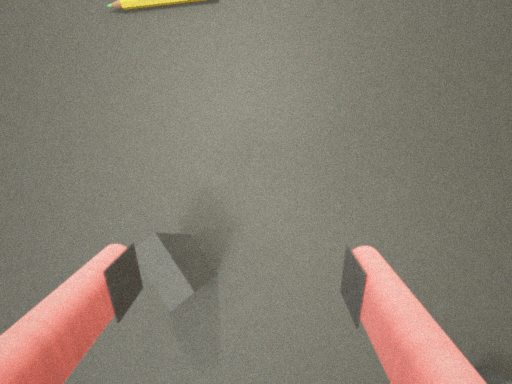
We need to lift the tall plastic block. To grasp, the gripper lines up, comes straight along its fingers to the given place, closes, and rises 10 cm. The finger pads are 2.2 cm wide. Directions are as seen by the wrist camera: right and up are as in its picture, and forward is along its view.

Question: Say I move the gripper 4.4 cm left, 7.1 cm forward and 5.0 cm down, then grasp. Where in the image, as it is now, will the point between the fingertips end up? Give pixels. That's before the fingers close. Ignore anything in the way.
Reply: [185, 304]

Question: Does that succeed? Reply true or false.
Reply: false

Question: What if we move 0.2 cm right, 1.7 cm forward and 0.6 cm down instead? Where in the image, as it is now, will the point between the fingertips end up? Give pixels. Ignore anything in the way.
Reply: [245, 268]

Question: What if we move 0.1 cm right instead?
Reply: [241, 267]
